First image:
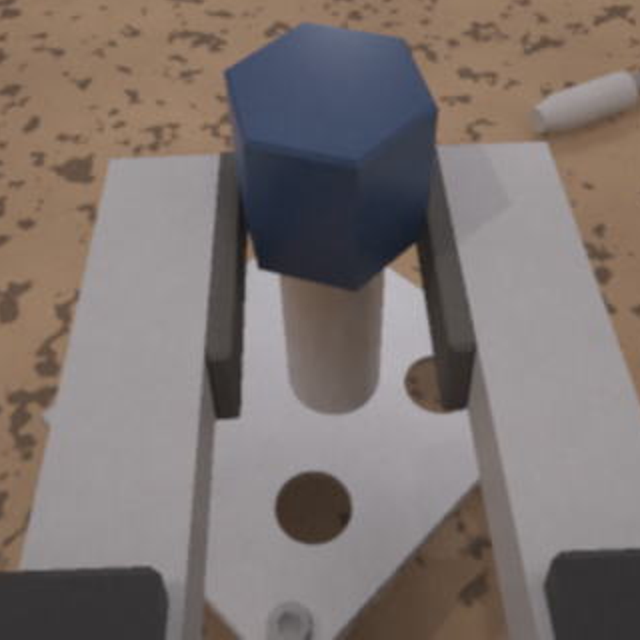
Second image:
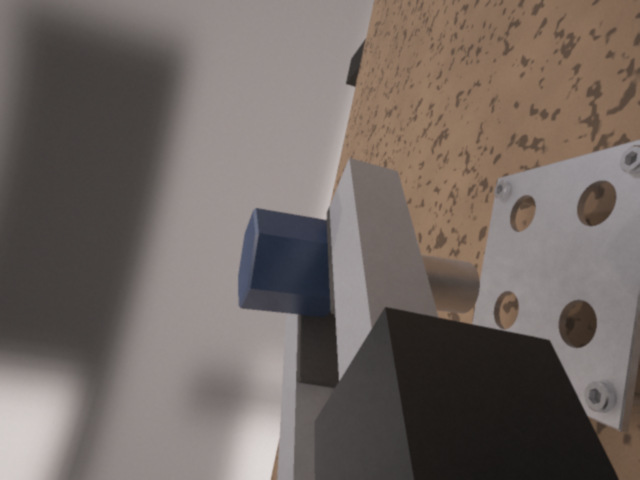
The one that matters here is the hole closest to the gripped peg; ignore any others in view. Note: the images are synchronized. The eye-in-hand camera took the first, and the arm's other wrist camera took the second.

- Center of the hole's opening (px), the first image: (313, 506)
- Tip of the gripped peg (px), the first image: (334, 372)
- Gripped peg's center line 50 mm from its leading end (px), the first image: (327, 86)
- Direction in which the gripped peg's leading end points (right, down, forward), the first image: [0.03, 0.69, 0.72]
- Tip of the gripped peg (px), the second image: (463, 287)
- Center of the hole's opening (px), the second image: (576, 323)
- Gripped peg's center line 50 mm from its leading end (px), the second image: (246, 257)
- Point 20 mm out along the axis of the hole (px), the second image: (507, 309)
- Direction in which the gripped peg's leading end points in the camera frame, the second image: [0.95, 0.15, 0.29]
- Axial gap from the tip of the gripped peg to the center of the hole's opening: 34.1 mm
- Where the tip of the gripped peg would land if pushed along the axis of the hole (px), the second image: (586, 314)
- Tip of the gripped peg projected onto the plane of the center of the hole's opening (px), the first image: (336, 505)

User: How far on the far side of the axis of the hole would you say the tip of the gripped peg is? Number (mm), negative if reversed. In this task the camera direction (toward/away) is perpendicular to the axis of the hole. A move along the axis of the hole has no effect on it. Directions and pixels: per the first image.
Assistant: 0.1

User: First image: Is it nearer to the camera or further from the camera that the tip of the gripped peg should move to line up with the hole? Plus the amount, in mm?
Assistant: Nearer, 0.1 mm

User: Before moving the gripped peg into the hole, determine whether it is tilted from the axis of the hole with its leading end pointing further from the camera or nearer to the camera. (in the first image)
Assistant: Further

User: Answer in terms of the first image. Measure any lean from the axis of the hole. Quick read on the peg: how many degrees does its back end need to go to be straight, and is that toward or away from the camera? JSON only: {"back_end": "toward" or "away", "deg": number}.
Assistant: {"back_end": "away", "deg": 5.8}

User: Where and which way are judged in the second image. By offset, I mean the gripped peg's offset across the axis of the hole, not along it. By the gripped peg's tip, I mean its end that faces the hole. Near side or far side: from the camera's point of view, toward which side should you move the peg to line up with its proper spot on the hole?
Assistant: Far side
